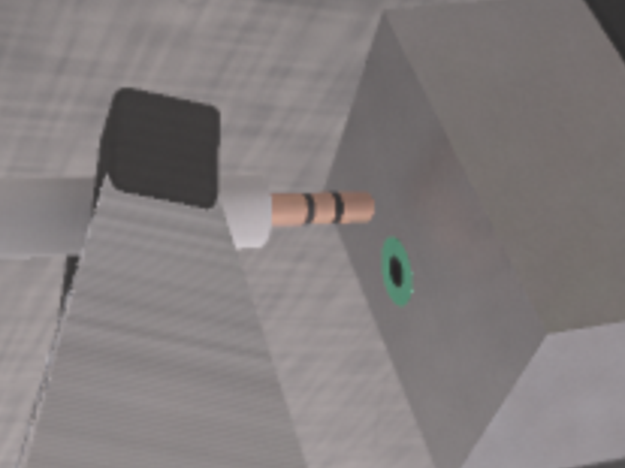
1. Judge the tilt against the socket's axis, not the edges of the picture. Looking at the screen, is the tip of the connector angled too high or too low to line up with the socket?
Too low
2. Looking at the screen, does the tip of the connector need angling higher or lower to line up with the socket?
Higher
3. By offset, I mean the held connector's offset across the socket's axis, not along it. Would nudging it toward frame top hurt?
Yes
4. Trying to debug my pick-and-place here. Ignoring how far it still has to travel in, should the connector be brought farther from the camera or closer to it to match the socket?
Farther
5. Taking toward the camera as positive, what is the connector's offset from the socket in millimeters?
3 mm
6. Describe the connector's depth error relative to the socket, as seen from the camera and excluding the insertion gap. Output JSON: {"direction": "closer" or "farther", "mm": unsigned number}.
{"direction": "closer", "mm": 3}
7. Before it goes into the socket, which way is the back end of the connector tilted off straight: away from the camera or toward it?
The back end is tilted 7° toward the camera.
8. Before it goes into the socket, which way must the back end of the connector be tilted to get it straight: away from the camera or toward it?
The back end must be tilted 7° away from the camera.
